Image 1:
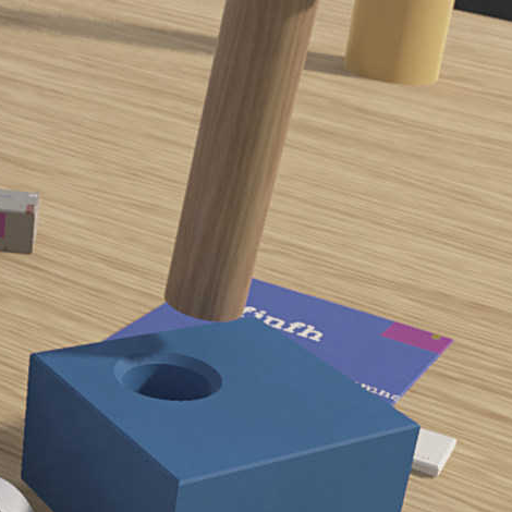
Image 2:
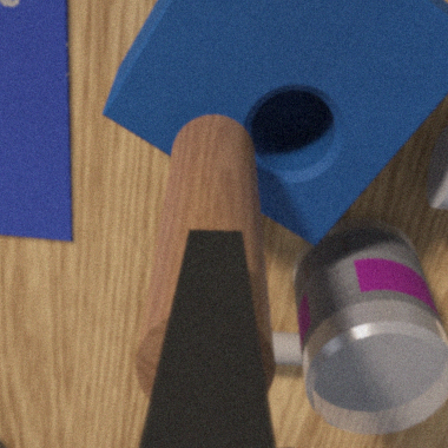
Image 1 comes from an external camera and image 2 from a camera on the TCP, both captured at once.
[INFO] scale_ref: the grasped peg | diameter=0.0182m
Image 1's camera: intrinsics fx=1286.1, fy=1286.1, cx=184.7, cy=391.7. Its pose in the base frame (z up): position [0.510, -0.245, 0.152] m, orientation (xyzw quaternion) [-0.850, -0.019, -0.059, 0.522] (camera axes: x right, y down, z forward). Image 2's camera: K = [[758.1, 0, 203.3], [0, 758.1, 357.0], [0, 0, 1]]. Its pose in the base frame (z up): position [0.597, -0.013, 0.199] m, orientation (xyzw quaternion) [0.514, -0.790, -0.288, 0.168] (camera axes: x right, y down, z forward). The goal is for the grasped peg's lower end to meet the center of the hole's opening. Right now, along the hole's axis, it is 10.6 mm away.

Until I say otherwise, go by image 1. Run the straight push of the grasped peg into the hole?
Not yet. Swing the grasped peg's back end 4° left, pivoting on its tip. Shift the grasped peg 0.6 cm left and 1.7 cm to the near side. Then push it straight in.

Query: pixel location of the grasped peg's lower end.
(203, 302)

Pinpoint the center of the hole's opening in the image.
(168, 375)

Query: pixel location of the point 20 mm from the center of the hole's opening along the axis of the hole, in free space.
(179, 289)

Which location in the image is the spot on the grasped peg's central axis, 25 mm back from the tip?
(227, 198)

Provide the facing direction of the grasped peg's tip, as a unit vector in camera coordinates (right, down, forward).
[-0.20, 0.86, 0.48]

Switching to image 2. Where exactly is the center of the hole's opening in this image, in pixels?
(293, 135)

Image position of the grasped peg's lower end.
(213, 156)

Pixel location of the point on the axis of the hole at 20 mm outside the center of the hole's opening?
(299, 174)

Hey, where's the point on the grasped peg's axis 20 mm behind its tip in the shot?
(212, 191)

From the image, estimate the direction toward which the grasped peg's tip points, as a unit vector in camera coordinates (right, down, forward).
[0.02, -0.56, 0.83]

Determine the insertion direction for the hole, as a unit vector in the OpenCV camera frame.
[0.03, -0.63, 0.78]

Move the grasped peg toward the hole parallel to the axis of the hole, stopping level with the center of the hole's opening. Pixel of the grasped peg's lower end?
(214, 136)

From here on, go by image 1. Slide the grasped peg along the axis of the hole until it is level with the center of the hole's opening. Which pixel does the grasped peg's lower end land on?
(197, 345)
